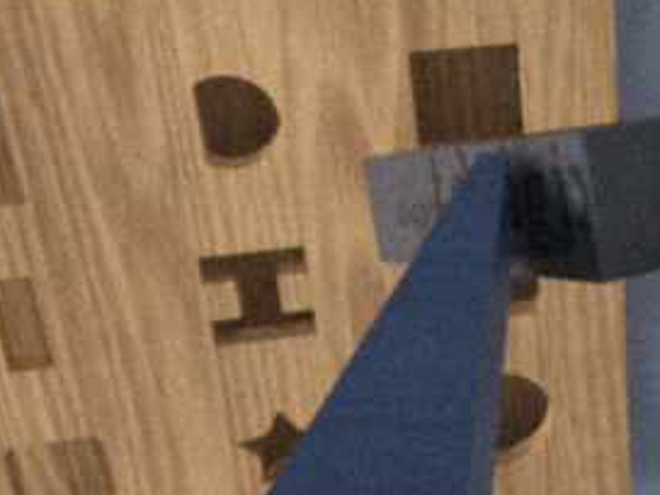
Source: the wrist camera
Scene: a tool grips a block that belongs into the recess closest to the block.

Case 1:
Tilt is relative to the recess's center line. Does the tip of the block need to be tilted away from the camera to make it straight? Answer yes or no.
no
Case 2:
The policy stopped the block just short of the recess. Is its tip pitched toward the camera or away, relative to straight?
Its tip is pitched away from the camera.
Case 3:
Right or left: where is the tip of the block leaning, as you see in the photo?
left
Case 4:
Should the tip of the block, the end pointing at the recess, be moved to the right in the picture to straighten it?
Yes
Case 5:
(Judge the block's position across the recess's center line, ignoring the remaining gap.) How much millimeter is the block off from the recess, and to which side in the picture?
12 mm to the left
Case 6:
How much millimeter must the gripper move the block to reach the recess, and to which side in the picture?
12 mm to the right
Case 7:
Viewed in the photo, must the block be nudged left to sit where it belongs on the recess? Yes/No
No
